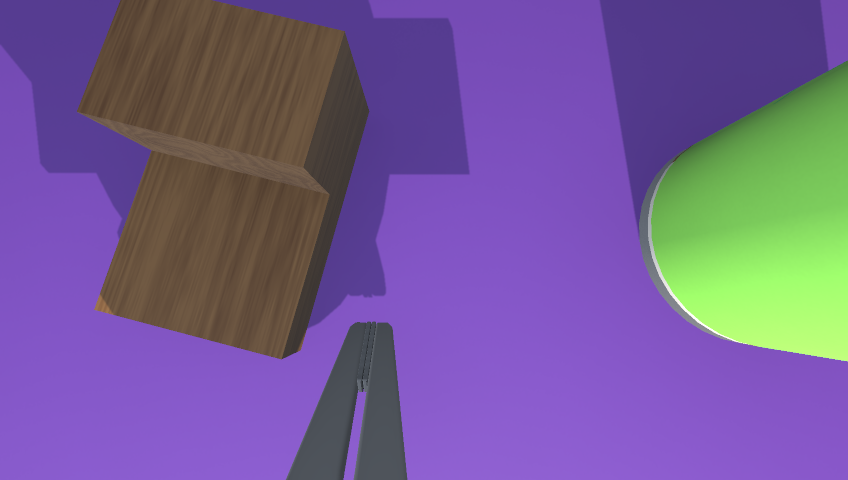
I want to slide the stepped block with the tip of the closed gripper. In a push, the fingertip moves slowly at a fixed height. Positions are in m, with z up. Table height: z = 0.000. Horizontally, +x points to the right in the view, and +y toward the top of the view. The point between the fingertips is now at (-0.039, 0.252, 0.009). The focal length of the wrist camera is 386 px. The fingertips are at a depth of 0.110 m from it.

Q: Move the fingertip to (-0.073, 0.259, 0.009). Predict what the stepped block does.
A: It slides, and turns clockwise by about 20° (seen from above).

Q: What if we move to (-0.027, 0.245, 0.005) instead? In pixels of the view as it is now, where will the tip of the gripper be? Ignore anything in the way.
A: (415, 347)

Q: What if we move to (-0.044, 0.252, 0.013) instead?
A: (351, 328)

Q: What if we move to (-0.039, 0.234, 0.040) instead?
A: (348, 433)
